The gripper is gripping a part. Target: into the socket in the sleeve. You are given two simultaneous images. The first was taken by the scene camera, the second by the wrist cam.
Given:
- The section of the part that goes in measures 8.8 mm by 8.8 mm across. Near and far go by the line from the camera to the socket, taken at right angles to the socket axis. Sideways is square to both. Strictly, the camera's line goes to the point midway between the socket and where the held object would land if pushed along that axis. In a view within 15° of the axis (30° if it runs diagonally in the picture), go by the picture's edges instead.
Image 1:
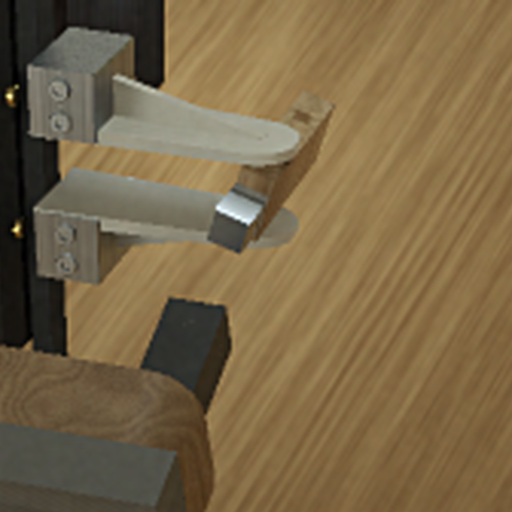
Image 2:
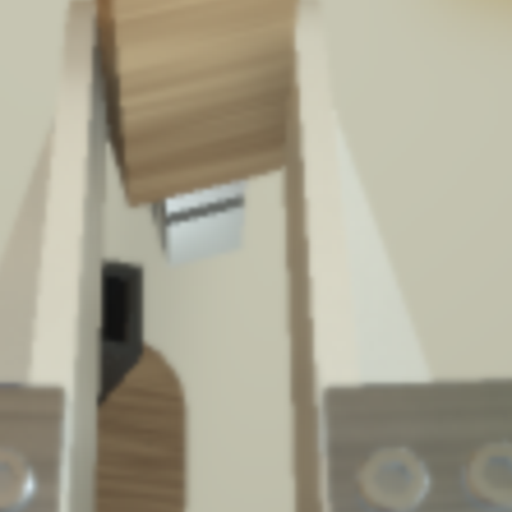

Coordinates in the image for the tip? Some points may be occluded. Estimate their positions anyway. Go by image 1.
[227, 232]
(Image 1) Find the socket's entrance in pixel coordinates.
[200, 322]
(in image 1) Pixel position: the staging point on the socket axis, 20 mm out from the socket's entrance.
[225, 261]
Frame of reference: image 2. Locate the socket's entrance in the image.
[93, 303]
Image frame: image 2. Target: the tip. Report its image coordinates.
[194, 228]
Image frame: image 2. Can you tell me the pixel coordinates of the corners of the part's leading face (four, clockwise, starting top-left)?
[151, 207], [218, 190], [239, 249], [170, 267]
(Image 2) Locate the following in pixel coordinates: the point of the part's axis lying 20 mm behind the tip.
[194, 136]
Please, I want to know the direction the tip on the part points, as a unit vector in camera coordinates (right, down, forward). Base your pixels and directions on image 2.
[0.01, 0.67, 0.75]
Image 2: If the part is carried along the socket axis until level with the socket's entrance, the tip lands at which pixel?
[130, 310]
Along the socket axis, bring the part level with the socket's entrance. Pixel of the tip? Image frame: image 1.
[197, 306]
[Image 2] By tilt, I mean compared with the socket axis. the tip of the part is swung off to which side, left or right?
right
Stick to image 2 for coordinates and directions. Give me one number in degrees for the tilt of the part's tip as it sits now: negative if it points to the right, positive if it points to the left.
-20°
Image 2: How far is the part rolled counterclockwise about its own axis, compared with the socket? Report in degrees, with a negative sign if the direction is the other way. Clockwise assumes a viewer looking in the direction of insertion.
16
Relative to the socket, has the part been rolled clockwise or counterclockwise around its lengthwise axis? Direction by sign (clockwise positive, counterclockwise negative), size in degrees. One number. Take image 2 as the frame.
-16
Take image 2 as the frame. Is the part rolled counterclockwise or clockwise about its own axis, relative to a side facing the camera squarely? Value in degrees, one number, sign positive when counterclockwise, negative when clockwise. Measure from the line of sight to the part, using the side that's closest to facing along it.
16
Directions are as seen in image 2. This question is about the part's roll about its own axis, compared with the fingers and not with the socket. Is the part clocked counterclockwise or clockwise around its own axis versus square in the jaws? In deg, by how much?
16 degrees counterclockwise
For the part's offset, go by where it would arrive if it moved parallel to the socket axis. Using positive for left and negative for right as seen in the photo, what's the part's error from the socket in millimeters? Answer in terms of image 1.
+2.0 mm
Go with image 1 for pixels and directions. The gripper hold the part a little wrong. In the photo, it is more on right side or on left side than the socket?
Left side
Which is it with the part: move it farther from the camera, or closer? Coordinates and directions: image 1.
Move it farther from the camera, 4.8 mm.
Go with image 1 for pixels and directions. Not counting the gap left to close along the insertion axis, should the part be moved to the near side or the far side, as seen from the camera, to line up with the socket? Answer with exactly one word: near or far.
far
